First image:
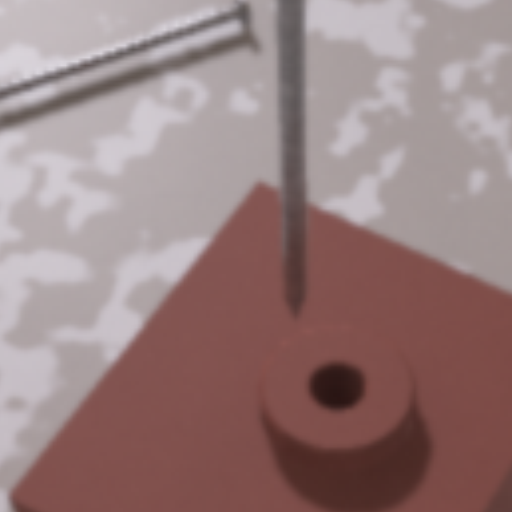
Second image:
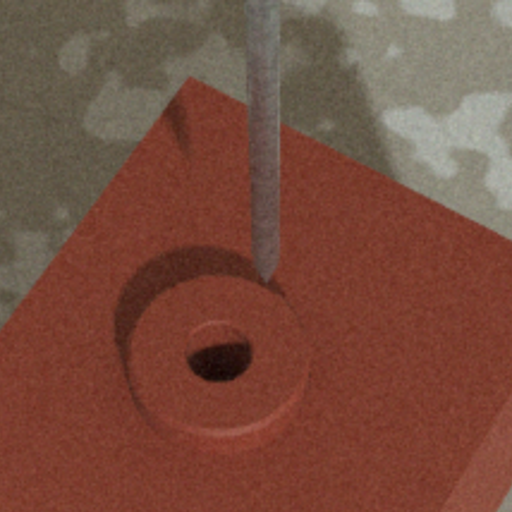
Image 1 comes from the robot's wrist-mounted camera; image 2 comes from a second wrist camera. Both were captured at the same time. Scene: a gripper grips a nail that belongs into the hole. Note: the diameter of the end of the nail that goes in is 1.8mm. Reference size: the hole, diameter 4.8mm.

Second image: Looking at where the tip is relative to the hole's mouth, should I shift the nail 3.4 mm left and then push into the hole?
Not yet. Tilt the nail's tail end 2.2° to the far side, pivoting on its tip. Then make that move, and push it straight in.
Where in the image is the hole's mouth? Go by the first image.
(337, 386)
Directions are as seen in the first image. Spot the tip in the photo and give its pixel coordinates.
(295, 317)
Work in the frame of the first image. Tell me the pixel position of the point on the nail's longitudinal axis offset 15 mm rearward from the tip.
(293, 172)
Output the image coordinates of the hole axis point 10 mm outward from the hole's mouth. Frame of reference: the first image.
(338, 310)
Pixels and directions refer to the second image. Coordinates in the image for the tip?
(266, 281)
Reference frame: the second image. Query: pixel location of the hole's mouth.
(218, 351)
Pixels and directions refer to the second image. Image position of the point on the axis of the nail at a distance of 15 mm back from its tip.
(264, 142)
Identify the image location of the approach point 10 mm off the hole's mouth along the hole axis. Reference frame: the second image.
(215, 272)
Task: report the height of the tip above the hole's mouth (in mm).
9.1
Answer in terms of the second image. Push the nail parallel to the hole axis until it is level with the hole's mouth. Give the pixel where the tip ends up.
(265, 352)
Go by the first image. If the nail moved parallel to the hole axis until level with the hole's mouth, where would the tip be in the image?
(297, 386)
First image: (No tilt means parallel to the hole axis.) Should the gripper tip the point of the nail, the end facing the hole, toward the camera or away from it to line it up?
Away from it
